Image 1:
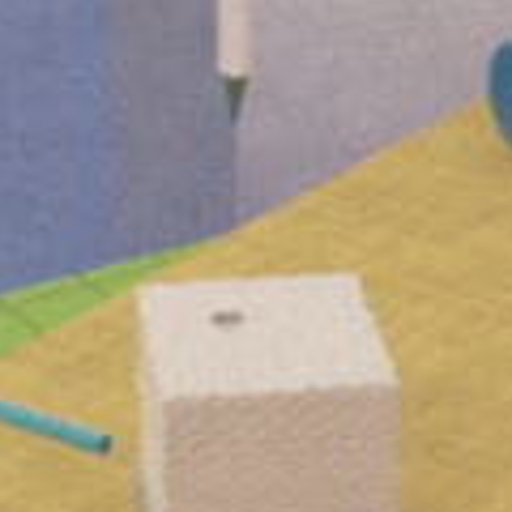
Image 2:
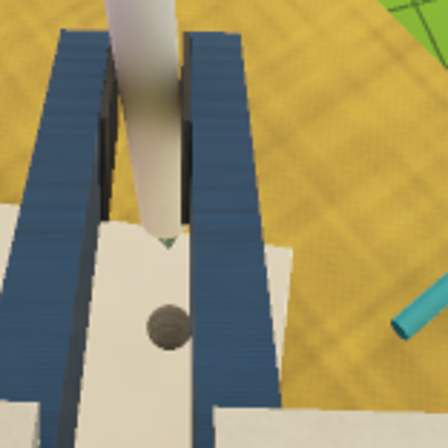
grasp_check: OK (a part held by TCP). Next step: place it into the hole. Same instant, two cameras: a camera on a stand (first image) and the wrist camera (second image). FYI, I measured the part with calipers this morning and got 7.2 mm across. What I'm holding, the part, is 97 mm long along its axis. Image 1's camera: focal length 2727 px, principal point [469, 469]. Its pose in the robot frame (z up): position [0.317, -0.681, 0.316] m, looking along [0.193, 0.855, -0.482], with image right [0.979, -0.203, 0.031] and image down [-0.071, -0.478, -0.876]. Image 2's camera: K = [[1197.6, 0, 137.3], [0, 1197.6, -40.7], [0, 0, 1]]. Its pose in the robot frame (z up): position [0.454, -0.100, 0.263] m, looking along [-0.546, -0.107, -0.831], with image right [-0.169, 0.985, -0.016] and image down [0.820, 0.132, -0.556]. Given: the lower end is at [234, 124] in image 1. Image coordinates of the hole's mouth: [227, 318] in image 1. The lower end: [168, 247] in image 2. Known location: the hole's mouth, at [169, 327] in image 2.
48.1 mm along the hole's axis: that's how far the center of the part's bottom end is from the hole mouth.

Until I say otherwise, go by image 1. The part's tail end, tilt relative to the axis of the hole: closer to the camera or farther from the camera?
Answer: Closer
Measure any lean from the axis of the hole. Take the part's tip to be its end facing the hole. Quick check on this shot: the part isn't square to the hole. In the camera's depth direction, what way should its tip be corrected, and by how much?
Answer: Toward the camera, 2.4°
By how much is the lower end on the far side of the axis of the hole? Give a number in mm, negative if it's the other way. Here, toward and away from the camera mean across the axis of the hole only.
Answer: +0.3
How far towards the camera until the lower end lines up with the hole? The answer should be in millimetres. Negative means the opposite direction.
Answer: +0.3
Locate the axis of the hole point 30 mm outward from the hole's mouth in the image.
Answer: [225, 199]
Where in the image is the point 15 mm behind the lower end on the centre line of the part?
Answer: [235, 62]
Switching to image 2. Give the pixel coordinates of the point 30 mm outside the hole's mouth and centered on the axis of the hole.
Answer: [170, 272]
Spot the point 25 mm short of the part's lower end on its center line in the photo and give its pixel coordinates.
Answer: [161, 183]
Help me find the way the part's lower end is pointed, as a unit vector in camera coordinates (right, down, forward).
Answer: [0.06, 0.55, 0.83]
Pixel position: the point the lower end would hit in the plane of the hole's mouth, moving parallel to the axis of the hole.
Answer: [167, 339]
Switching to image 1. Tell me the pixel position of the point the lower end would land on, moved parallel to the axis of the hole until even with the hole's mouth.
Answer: [237, 317]
